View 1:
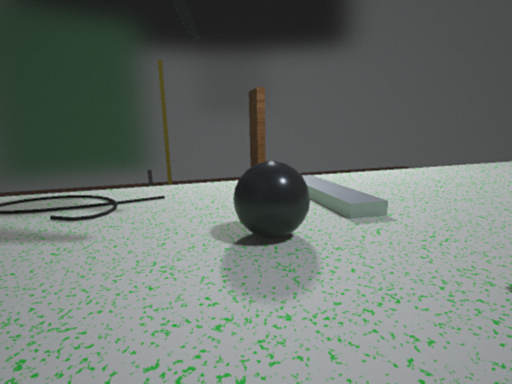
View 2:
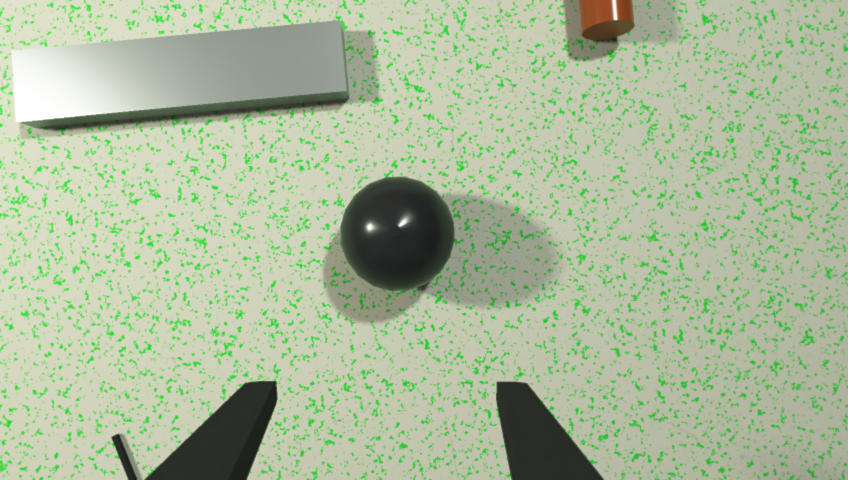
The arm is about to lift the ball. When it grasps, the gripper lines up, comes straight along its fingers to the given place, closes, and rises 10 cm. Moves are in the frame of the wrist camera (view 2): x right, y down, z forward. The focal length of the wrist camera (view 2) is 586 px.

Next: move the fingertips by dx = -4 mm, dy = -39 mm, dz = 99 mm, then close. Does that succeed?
No

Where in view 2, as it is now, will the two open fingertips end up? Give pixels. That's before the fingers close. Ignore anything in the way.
(324, 245) and (460, 245)

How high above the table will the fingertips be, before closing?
43 mm

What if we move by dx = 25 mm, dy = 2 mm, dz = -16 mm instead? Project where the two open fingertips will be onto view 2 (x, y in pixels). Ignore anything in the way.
(359, 413) and (603, 414)

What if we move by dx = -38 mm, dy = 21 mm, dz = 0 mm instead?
(141, 466) and (361, 466)

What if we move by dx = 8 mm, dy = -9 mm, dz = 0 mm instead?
(306, 358) and (525, 358)

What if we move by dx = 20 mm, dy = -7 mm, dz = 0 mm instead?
(348, 365) and (568, 365)
